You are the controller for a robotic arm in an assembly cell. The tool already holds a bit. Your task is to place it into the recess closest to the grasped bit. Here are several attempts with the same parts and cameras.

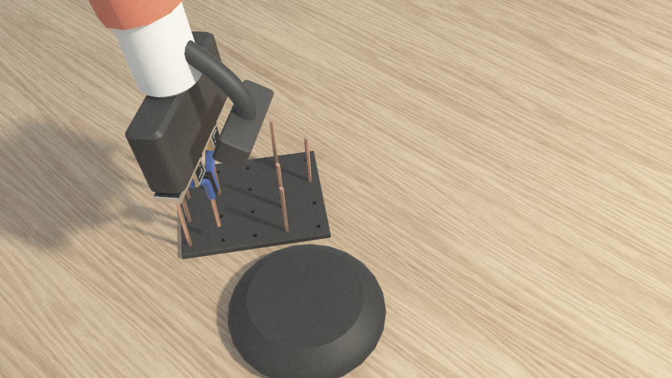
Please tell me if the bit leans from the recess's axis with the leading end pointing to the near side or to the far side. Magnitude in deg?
0°
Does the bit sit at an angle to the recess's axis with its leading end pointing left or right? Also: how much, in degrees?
0°
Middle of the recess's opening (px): [222, 239]
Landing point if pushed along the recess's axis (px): [222, 239]
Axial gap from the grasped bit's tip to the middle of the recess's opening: 2.02 cm

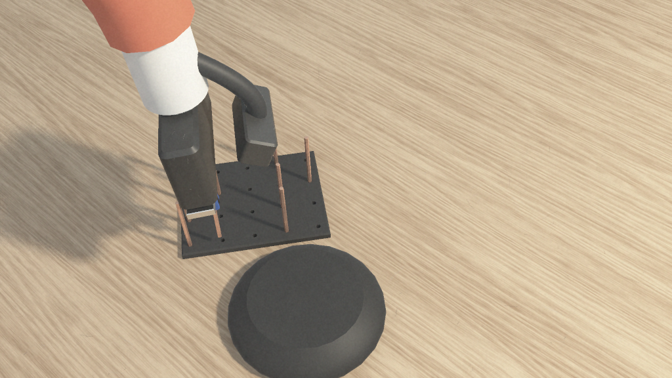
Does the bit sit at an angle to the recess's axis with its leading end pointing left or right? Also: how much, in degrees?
Left, 1°
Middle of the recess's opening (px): [222, 239]
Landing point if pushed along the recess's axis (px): [221, 243]
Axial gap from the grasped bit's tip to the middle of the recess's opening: 1.06 cm

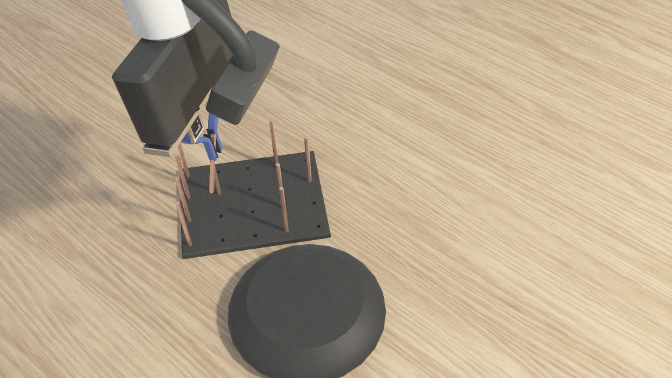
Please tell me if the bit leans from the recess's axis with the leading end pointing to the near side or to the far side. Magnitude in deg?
0°
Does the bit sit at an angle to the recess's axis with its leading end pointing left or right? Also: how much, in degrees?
Left, 10°
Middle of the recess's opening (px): [222, 239]
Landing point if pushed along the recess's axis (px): [223, 240]
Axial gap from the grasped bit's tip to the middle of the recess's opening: 6.50 cm

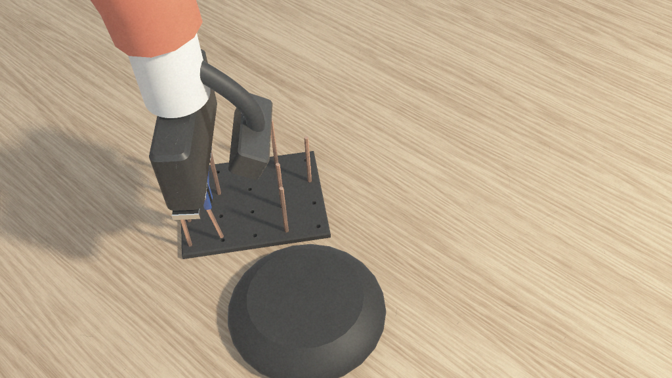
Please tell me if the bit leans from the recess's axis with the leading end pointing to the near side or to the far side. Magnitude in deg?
Near side, 6°
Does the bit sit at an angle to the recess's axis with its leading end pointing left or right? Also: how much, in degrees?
Right, 9°
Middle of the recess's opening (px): [222, 239]
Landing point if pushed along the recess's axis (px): [222, 239]
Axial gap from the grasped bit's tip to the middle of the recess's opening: 0.44 cm

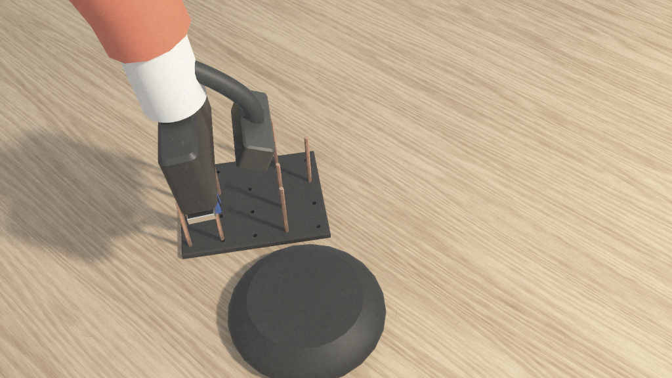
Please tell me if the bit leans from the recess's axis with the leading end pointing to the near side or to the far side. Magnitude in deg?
0°
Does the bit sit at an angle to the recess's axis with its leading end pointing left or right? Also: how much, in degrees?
0°
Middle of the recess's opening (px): [222, 239]
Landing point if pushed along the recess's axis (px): [222, 239]
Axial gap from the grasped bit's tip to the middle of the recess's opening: 0.12 cm
